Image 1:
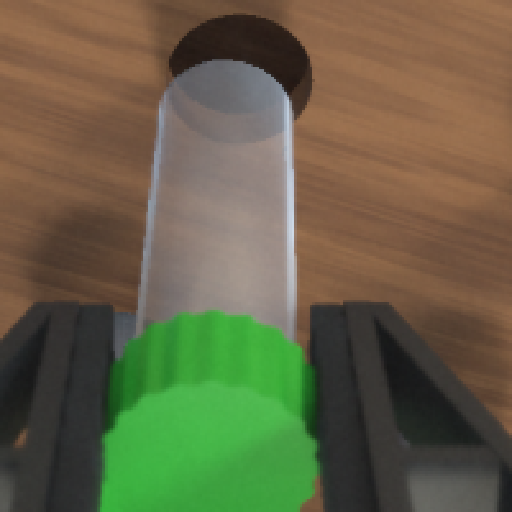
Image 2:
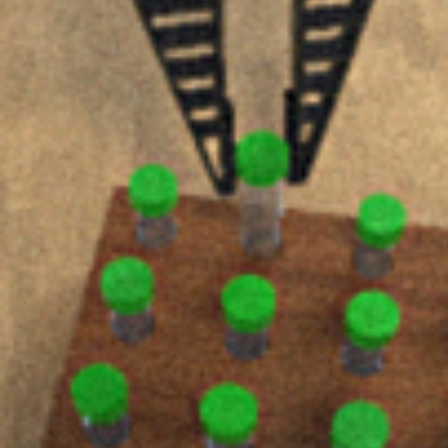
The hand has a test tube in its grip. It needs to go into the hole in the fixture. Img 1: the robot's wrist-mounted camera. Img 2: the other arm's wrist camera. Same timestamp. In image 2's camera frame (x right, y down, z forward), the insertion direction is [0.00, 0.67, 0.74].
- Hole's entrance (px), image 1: [239, 80]
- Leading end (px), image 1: [225, 113]
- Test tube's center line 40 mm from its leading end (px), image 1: [211, 437]
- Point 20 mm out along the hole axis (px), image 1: [242, 210]
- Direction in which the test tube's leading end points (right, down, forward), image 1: [0.03, -0.60, 0.80]
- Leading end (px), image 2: [260, 240]
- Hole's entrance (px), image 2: [263, 246]
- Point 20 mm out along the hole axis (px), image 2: [266, 206]
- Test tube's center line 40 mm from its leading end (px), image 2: [261, 157]
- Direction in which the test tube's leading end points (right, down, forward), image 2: [0.03, 0.66, 0.75]
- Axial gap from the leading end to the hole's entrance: 4.5 mm
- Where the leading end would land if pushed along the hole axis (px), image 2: [260, 248]
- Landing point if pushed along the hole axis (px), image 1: [225, 86]
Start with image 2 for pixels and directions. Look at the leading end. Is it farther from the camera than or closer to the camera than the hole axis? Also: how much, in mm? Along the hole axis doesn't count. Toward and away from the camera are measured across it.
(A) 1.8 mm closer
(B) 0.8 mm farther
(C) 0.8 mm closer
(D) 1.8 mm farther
C
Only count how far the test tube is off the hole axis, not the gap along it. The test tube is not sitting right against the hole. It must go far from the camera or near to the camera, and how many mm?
Far from the camera, by 0.8 mm.
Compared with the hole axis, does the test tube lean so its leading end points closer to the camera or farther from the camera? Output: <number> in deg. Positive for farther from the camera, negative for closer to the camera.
2
